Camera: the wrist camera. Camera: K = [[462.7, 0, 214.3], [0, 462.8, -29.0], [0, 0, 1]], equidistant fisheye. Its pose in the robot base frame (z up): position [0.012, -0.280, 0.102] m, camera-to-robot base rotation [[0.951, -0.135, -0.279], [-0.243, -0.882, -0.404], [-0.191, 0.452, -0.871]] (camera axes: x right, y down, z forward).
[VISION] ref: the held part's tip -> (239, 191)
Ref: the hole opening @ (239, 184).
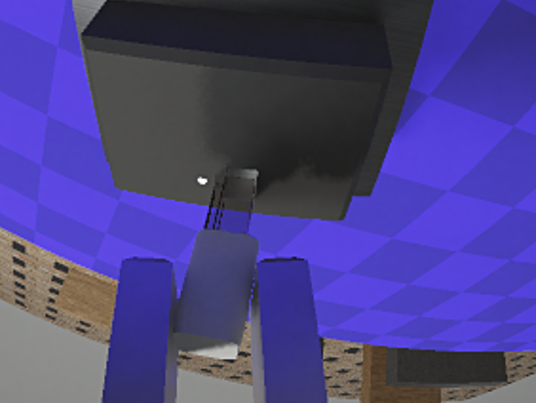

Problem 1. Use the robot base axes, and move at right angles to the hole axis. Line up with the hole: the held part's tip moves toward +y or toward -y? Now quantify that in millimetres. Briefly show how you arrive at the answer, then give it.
Move to the right ≈ -0.2 mm, along [0.95, -0.32, 0.00]
Move away from the viewer ≈ 0.0 mm, along [-0.32, -0.95, 0.00]
y: -0.2 × -0.32 + 0.0 × -0.95 = 0.1 mm
=> +y, 0.1 mm
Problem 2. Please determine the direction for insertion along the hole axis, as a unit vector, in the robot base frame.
[0.00, 0.00, -1.00]
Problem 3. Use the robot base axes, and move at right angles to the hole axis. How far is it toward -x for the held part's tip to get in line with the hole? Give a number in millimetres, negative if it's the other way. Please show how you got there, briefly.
Move to the right ≈ -0.2 mm, along [0.95, -0.32, 0.00]
Move away from the viewer ≈ 0.0 mm, along [-0.32, -0.95, 0.00]
x: -0.2 × 0.95 + 0.0 × -0.32 = -0.2 mm
=> 0.2
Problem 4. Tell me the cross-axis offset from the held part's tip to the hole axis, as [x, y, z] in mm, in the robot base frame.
[-0.2, 0.1, 0.0]
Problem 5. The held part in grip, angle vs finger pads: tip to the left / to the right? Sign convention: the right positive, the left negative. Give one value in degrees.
11
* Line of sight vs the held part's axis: 55 degrees
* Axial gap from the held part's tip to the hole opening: 2.0 mm
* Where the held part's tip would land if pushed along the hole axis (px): (240, 184)
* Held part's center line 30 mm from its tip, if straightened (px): (213, 311)
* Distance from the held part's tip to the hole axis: 0.2 mm
